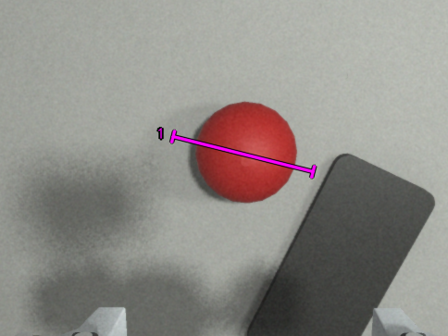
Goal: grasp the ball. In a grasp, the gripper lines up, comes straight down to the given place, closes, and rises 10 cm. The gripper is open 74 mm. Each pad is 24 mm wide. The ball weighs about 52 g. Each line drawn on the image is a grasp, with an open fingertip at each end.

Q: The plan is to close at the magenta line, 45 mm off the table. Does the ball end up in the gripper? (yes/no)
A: no
